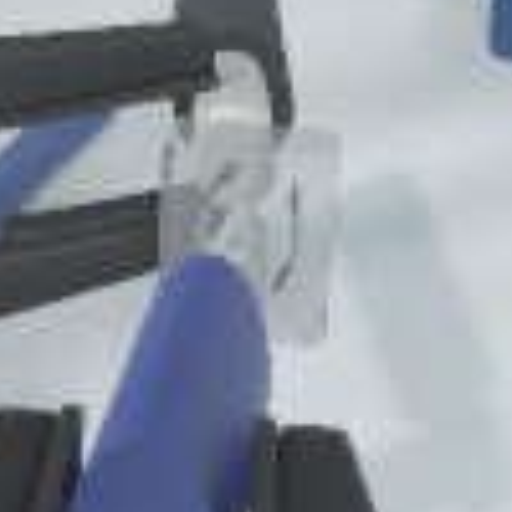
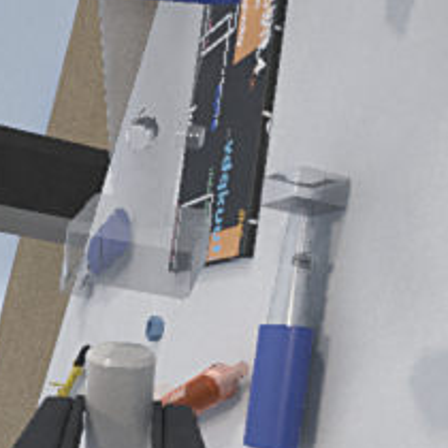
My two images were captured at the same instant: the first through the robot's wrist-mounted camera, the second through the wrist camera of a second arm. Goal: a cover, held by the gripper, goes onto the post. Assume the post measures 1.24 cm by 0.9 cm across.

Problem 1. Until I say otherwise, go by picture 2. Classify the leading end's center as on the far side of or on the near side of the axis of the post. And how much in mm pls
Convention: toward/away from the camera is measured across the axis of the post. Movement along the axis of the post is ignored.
Far side, 1.3 mm
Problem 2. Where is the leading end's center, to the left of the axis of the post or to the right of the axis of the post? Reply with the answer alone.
Right
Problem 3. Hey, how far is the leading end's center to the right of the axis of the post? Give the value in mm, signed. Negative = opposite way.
2.1
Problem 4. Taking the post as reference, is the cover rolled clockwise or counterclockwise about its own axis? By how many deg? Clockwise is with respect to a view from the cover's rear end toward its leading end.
Clockwise, 13°
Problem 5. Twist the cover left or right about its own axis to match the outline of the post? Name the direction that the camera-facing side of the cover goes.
Right
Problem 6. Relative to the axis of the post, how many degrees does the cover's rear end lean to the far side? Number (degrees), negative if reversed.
-7
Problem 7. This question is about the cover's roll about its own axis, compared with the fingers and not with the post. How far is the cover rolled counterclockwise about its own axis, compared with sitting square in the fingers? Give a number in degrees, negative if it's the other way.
0
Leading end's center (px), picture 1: (252, 218)
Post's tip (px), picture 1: (234, 161)
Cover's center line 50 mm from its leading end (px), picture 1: (191, 422)
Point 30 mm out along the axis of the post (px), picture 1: (238, 248)
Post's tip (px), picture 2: (122, 350)
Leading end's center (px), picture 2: (138, 267)
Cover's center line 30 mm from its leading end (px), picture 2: (149, 87)
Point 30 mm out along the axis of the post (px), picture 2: (131, 182)
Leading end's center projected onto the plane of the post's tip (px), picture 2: (133, 348)
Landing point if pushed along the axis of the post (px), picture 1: (249, 176)
